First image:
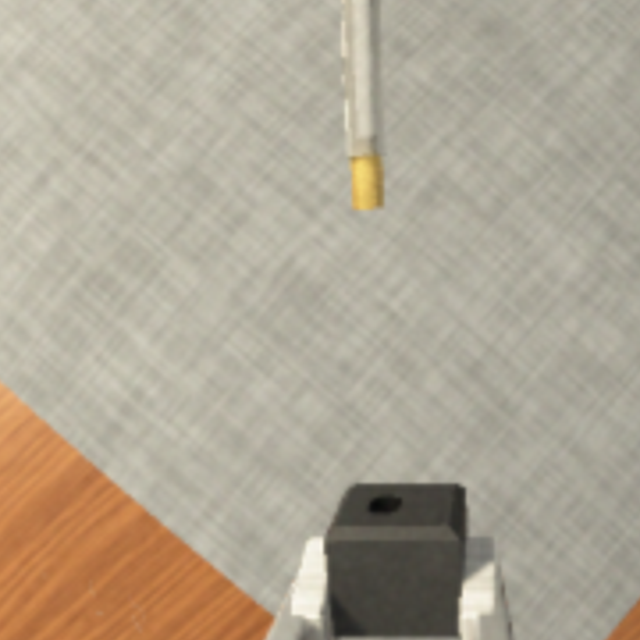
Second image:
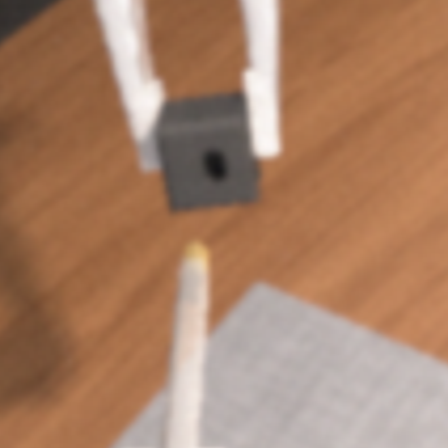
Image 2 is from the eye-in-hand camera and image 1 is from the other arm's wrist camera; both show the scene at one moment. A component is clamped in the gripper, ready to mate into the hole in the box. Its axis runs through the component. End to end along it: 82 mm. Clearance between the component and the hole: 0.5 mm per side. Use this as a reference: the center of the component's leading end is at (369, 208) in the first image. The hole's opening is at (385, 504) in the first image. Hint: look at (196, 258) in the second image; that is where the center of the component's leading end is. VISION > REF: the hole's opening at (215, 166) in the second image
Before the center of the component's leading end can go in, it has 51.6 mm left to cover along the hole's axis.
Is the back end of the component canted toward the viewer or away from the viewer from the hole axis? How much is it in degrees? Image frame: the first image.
2.7° away

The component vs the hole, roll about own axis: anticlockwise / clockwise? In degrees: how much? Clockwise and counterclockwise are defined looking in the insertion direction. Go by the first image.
Unclear from this view: probably between 33.0° clockwise and 1.0° anticlockwise. I'd look again from closer, or from another side.

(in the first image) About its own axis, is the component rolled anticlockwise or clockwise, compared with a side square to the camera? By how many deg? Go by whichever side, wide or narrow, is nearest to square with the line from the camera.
Hard to tell from this view: probably between 34.0° clockwise and 1.0° anticlockwise. I'd look again from closer, or from another side.

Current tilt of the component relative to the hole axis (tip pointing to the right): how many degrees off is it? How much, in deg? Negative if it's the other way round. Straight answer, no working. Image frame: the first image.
0.3
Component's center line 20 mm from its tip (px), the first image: (364, 85)
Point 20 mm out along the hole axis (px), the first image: (377, 394)
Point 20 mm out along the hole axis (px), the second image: (210, 201)
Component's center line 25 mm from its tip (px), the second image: (189, 328)
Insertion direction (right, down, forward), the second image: [0.00, -0.61, 0.80]
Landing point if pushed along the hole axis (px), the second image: (212, 158)
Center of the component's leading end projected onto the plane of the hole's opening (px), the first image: (385, 508)
